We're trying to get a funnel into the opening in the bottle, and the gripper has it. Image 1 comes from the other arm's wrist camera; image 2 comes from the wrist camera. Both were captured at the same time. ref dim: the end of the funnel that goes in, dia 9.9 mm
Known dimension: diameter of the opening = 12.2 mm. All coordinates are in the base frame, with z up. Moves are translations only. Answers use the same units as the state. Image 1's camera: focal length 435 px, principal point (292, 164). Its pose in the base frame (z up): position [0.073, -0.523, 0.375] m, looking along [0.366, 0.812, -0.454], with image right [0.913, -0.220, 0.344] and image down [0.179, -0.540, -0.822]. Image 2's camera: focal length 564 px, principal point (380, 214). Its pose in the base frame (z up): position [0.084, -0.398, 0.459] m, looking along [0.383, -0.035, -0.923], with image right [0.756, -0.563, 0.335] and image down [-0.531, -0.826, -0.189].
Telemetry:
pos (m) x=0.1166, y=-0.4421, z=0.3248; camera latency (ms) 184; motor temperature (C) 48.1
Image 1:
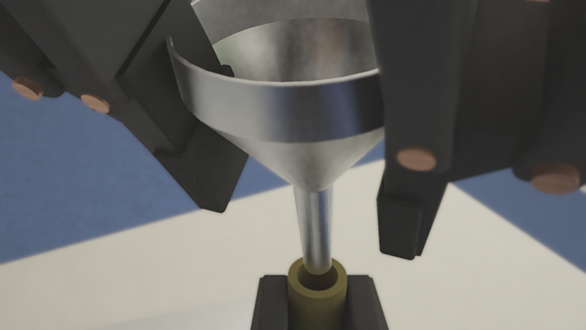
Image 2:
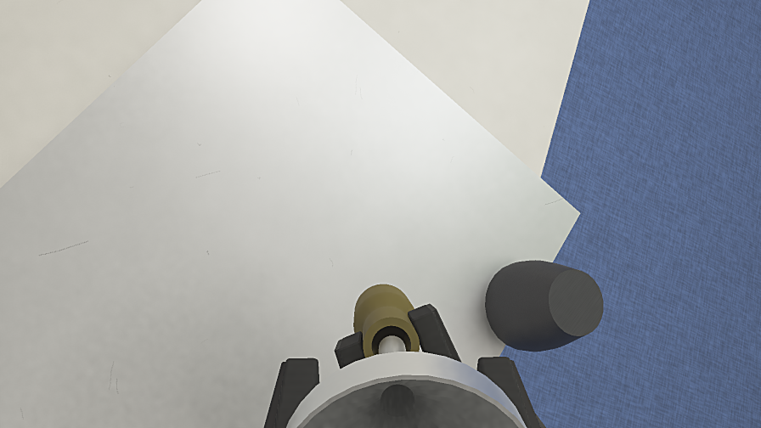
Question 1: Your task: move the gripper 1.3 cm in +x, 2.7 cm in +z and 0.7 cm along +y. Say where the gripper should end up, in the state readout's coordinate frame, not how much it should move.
x=0.1296, y=-0.4351, z=0.3518
